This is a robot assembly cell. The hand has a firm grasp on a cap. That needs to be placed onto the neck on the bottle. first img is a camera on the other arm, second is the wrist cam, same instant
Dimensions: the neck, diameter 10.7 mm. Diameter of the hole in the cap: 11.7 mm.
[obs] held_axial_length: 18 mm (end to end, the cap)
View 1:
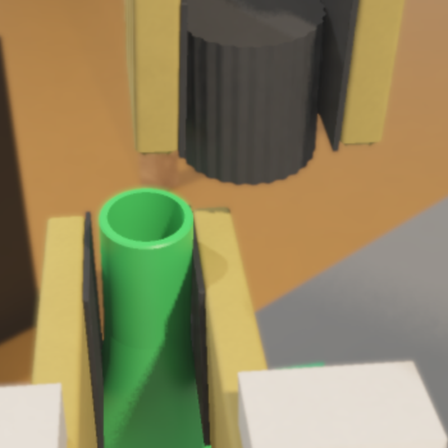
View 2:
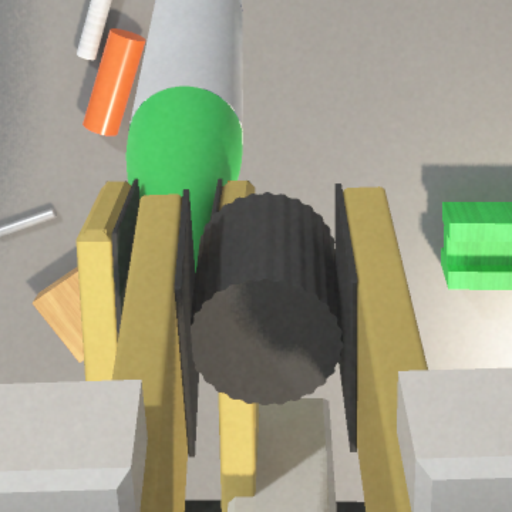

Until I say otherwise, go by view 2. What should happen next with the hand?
Move the cap 11.9 mm left and 11.7 mm to the far side. Then guide it straight on.
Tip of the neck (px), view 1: (145, 216)
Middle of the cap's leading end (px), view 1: (246, 143)
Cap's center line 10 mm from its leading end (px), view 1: (247, 72)
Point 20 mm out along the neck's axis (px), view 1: (144, 62)
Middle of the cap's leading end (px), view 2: (267, 251)
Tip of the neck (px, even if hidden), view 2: (167, 321)
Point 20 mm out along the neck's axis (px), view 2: (157, 429)
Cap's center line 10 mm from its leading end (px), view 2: (266, 299)
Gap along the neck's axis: 1.6 mm
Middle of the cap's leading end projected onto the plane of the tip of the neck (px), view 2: (266, 244)
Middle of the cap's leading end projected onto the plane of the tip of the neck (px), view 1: (245, 154)
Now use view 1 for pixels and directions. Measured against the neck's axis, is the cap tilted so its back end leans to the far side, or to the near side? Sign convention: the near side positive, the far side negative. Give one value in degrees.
0
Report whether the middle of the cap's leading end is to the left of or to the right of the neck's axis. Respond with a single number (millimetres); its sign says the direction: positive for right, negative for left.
11.4
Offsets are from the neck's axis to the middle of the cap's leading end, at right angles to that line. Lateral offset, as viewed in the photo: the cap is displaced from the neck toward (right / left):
Right
